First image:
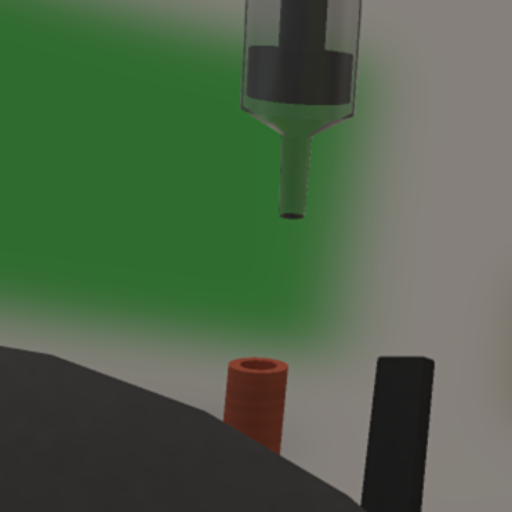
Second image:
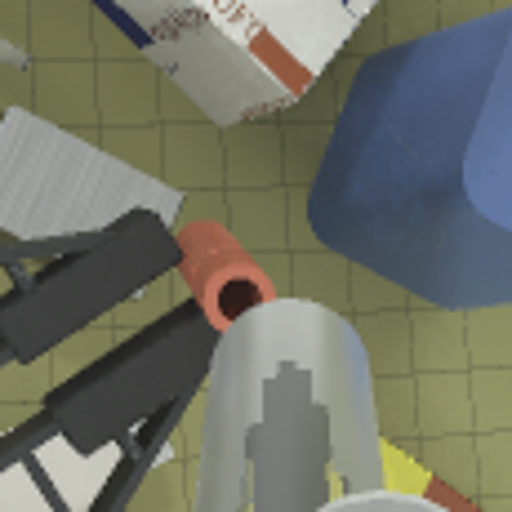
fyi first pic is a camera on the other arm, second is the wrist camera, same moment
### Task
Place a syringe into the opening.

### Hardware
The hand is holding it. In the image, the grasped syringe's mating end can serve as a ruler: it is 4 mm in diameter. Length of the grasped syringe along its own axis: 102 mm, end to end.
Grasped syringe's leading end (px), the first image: (291, 216)
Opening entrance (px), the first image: (258, 364)
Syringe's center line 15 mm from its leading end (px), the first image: (298, 100)
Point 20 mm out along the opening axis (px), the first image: (273, 208)
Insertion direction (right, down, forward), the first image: [-0.10, 1.00, 0.01]
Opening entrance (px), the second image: (239, 300)
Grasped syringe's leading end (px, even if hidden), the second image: (289, 339)
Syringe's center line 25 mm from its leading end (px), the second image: (290, 411)
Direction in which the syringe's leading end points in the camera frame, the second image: [0.00, -0.15, 0.99]
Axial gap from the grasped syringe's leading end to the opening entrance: 19.1 mm
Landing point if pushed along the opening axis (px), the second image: (265, 308)
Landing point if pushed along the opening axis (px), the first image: (278, 363)
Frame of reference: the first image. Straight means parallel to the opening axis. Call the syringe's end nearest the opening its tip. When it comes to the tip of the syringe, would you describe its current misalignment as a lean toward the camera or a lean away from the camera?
Away
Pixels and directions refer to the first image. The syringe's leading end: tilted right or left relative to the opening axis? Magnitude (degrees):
Right, 2°
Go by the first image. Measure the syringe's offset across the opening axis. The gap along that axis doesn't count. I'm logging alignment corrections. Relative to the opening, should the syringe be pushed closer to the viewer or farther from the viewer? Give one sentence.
It should be pushed closer to the viewer.
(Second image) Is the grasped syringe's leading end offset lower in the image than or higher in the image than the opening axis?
Lower
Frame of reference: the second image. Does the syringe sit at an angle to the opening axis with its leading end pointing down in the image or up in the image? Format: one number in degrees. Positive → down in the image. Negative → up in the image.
-4
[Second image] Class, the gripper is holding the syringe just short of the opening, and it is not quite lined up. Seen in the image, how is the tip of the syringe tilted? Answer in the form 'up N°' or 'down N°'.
up 4°
